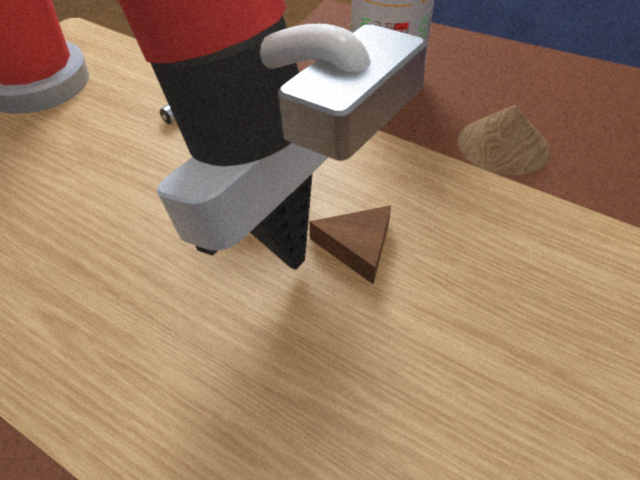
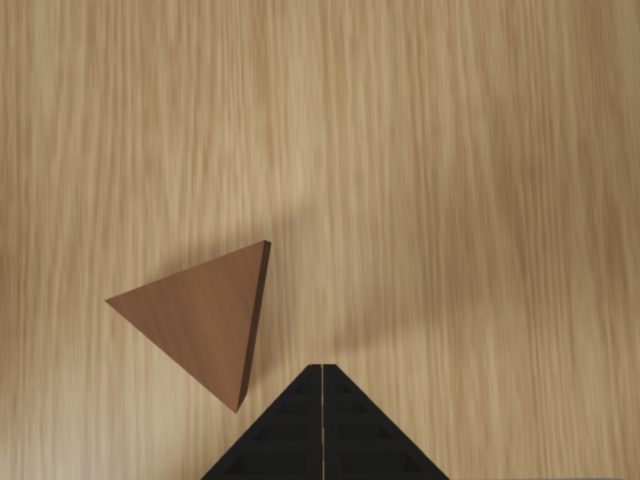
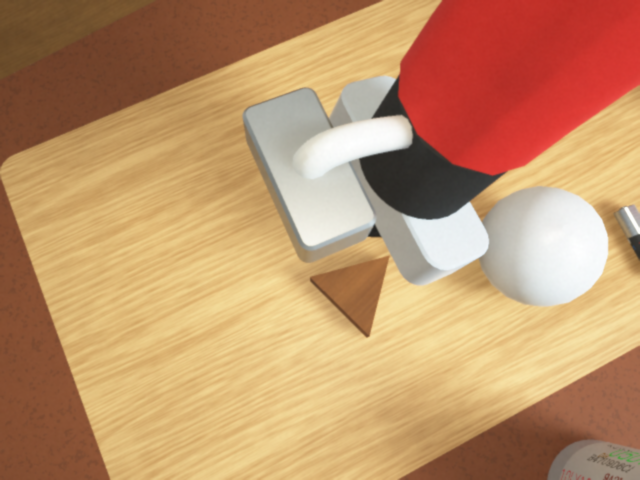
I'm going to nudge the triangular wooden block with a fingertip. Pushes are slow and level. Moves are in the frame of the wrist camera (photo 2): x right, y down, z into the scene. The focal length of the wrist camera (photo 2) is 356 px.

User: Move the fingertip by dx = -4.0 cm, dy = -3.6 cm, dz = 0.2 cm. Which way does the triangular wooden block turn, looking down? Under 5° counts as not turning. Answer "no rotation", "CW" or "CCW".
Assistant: CCW
